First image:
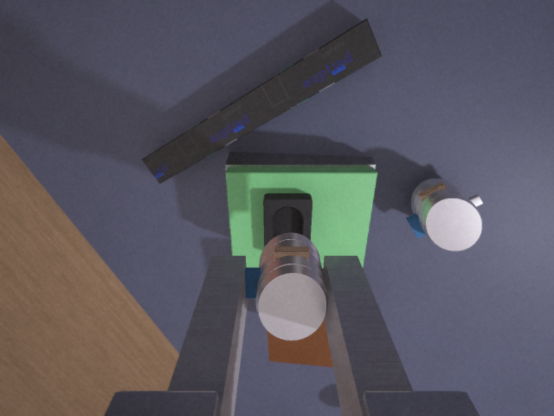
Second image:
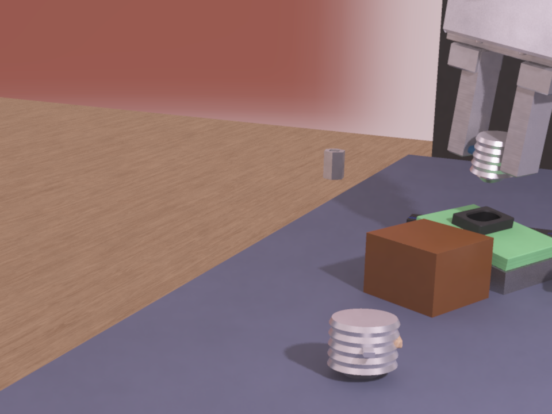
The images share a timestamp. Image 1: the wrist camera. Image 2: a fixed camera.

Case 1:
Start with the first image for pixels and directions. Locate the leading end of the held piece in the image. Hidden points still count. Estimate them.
(289, 259)
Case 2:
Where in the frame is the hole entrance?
(287, 230)
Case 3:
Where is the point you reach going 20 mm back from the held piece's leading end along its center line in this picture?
(291, 288)
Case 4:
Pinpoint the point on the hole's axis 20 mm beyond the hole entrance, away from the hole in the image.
(288, 252)
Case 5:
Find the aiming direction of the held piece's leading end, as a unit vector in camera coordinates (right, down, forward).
[0.00, -0.44, 0.90]
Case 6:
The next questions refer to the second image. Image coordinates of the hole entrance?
(483, 215)
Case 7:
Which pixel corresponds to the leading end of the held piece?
(491, 180)
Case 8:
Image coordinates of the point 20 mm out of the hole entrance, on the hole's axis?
(489, 188)
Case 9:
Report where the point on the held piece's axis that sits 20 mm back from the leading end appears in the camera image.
(496, 151)
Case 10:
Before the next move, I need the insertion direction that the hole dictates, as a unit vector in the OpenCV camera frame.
[-0.11, 0.93, 0.35]
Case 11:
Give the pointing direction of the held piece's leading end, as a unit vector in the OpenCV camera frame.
[-0.11, 0.93, 0.35]
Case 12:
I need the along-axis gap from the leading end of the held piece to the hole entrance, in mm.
25.5
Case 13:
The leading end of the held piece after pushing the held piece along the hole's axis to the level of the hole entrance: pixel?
(483, 215)
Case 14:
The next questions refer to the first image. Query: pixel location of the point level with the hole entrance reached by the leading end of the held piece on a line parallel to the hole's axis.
(287, 230)
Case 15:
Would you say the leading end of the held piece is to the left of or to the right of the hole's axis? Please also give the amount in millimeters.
0.0 mm
